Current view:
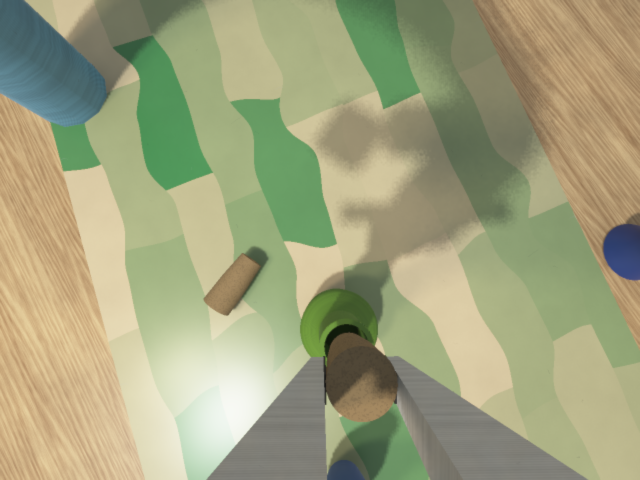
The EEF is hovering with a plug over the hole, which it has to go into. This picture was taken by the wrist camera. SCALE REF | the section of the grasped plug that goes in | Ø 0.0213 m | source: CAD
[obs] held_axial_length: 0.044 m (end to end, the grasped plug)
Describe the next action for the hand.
It's lined up and straight, so slide it straight in.
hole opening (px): (346, 347)
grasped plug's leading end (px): (348, 352)
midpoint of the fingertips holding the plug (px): (354, 368)
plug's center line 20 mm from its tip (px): (353, 363)
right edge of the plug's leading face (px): (368, 352)
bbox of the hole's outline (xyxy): [324, 324, 369, 370]
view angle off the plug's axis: 13 degrees
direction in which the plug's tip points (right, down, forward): [-0.01, 0.14, 0.99]

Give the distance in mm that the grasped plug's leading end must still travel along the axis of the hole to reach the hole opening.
Hard to tell from nearly end-on: about 1 to 18 mm. A side view would help.
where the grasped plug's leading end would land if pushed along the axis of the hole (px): (346, 347)
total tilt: 0 degrees
